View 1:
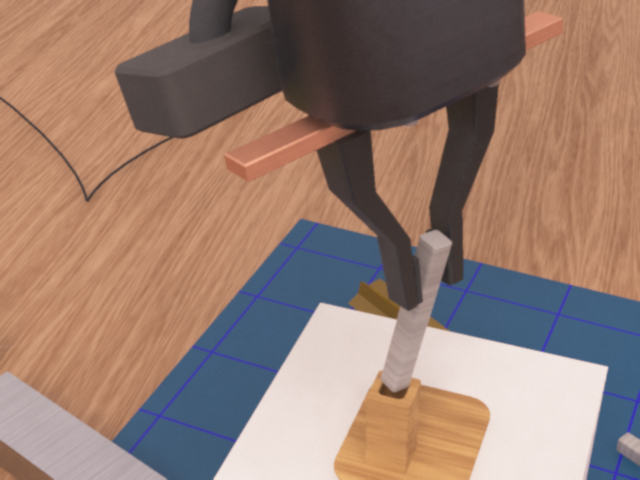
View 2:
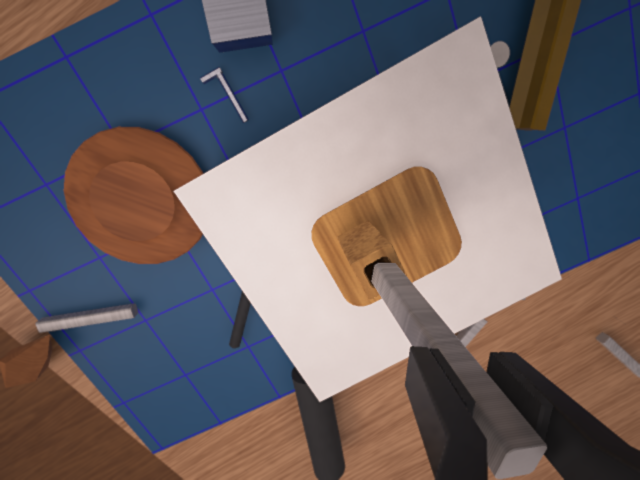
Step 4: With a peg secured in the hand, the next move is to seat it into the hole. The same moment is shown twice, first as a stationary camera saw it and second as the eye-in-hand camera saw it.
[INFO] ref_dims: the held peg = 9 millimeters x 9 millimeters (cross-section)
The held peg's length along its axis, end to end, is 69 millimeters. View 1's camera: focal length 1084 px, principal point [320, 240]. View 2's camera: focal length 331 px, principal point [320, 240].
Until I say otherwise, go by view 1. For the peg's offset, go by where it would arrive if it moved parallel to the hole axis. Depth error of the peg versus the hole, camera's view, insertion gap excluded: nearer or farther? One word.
farther
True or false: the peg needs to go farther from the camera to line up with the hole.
False
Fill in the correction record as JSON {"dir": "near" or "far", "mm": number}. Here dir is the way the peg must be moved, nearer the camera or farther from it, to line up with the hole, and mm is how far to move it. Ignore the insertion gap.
{"dir": "near", "mm": 1.0}
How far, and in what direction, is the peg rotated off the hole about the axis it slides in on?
32.7 degrees clockwise
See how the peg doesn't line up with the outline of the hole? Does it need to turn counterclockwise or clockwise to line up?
counterclockwise
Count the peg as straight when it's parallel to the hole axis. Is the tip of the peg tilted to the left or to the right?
The tip is tilted to the left.
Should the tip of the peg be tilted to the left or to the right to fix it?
The tip should be tilted to the right.
